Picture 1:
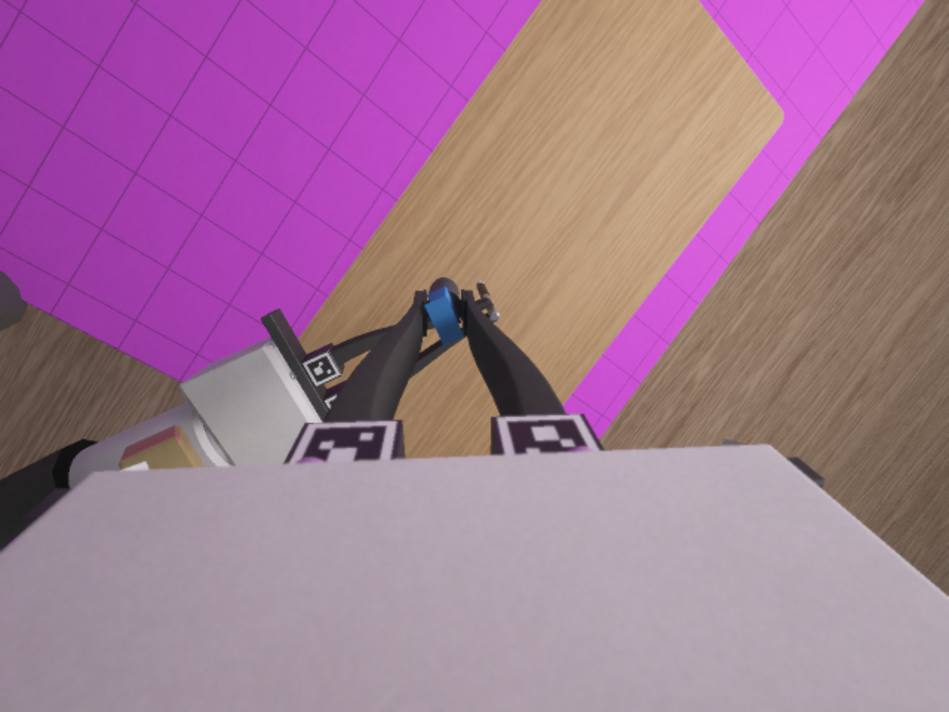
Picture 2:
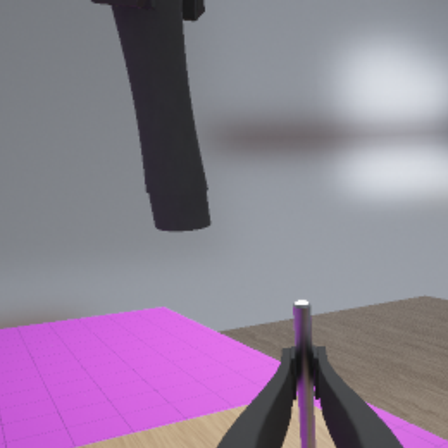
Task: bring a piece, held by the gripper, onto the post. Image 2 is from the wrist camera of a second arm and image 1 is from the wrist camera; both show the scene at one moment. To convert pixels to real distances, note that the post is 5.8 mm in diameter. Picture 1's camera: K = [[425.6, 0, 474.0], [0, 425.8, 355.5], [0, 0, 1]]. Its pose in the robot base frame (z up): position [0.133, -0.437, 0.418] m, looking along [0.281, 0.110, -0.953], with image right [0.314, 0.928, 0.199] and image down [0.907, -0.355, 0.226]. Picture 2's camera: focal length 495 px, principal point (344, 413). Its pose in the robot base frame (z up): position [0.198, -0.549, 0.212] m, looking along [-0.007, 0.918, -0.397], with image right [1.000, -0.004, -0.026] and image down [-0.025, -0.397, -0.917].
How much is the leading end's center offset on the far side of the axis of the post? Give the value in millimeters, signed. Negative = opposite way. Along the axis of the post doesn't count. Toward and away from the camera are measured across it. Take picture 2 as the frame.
-15
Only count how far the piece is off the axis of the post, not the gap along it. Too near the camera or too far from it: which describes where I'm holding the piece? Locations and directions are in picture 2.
Too near the camera.
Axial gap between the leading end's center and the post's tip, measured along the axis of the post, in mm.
28 mm
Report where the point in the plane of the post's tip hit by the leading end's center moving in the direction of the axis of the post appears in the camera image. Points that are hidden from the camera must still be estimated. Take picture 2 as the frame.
(200, 328)
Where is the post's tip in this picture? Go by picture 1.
(494, 316)
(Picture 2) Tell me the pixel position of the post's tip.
(301, 302)
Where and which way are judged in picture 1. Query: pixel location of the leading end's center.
(444, 291)
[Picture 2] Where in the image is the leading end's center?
(183, 226)
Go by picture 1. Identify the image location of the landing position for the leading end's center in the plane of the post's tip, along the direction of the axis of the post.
(444, 283)
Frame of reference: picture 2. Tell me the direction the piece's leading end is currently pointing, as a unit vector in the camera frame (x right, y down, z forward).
[0.00, 0.85, 0.52]
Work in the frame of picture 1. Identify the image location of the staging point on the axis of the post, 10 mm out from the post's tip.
(496, 320)
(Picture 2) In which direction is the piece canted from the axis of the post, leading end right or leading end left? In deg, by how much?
Right, 0.2 degrees
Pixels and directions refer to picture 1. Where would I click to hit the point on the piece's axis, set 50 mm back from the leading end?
(444, 310)
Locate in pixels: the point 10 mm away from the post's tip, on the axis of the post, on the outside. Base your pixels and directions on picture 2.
(300, 271)
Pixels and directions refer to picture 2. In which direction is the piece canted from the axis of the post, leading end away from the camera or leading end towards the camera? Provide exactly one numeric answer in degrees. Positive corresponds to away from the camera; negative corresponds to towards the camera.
-1.2
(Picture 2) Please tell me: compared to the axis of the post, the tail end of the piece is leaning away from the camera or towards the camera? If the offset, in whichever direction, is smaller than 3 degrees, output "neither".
neither
